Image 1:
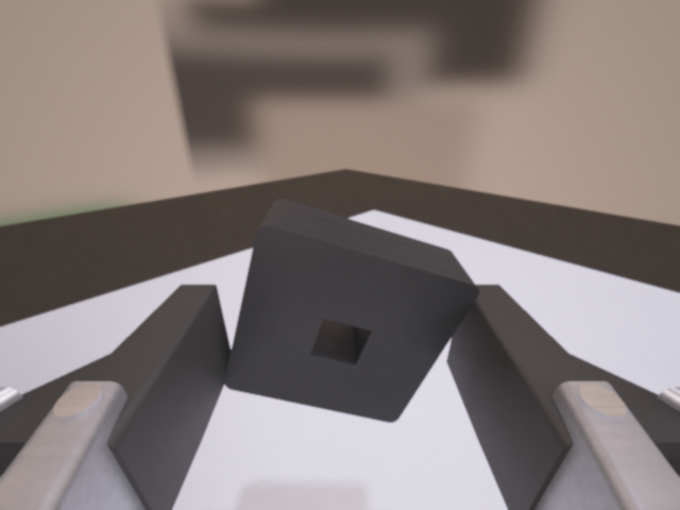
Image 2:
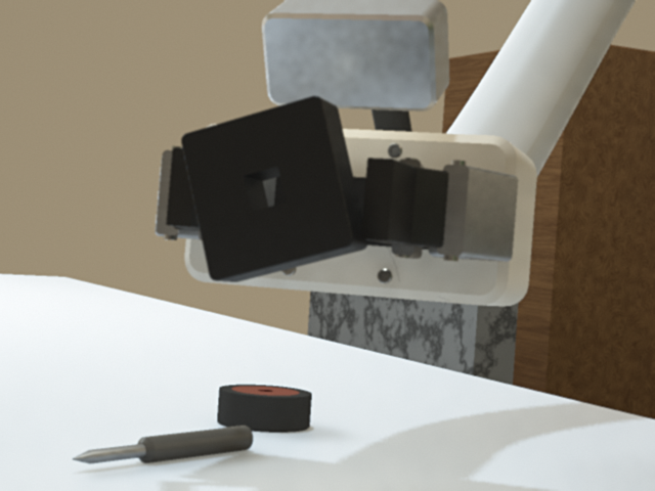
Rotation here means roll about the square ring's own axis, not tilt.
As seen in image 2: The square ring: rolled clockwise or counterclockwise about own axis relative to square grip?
counterclockwise

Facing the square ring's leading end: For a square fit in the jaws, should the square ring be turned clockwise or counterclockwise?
clockwise
